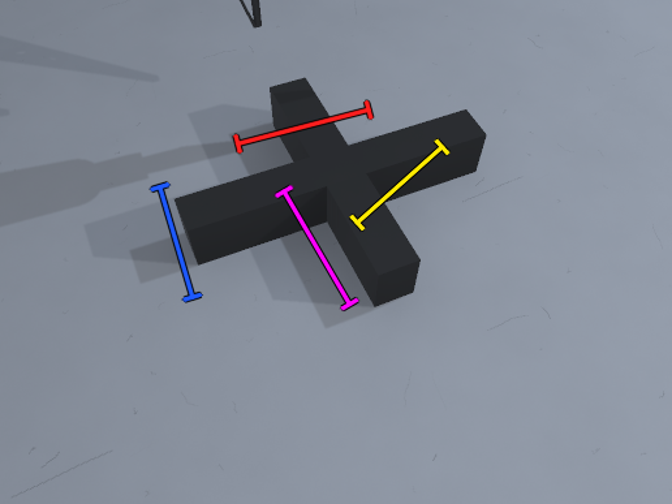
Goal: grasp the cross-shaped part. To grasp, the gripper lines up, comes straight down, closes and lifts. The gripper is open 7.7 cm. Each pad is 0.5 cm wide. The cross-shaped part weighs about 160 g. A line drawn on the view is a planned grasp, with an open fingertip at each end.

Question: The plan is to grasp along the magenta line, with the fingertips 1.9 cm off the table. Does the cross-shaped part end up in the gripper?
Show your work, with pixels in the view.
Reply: Open fingertips: [284, 191] and [349, 304]
Way in: a finger hits the cross-shaped part at [278, 179].
Answer: No.
